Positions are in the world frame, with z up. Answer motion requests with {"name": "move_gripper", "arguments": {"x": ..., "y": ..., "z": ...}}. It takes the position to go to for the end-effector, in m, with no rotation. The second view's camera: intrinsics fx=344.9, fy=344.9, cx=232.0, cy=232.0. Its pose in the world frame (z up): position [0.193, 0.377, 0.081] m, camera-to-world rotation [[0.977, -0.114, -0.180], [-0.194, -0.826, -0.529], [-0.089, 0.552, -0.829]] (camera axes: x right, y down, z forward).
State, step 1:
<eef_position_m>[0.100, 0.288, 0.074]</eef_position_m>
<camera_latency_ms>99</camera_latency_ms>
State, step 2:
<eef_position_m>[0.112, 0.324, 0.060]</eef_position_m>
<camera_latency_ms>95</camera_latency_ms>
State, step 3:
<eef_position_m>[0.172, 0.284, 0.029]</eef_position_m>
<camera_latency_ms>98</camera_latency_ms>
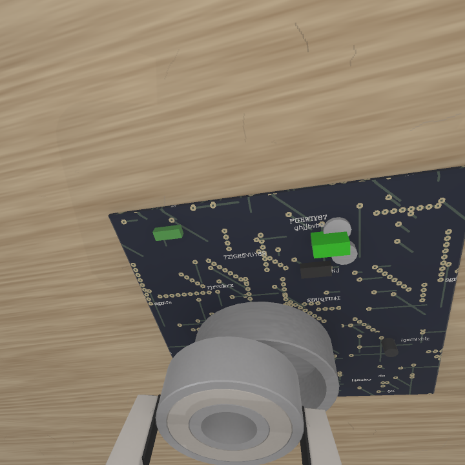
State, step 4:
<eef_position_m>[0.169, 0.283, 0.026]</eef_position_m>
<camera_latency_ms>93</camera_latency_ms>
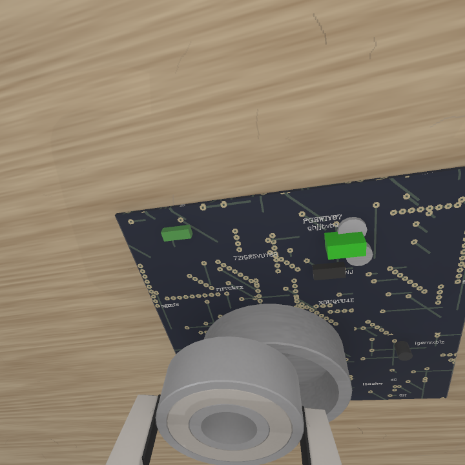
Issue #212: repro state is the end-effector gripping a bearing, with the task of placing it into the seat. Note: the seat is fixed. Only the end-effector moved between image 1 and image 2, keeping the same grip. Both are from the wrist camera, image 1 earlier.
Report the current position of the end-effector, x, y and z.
[0.169, 0.283, 0.026]
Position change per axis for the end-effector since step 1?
[0.069, -0.005, -0.048]
